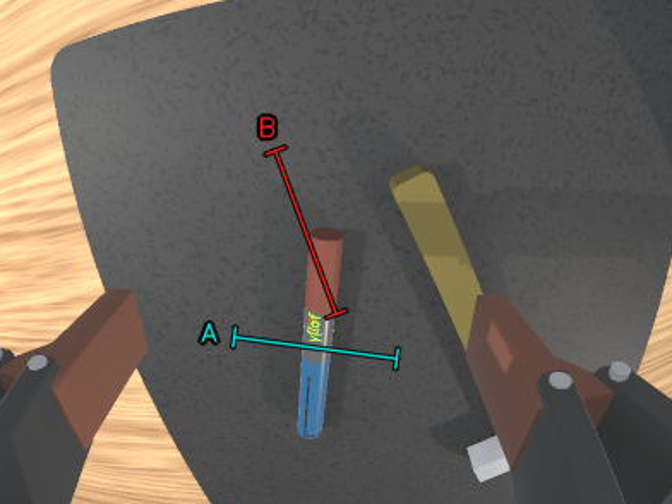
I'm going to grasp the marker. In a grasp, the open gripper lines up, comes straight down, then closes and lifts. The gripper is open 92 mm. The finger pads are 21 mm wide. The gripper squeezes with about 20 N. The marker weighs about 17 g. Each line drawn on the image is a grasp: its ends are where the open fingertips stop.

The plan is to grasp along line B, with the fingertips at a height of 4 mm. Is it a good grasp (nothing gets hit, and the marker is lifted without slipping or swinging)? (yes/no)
no
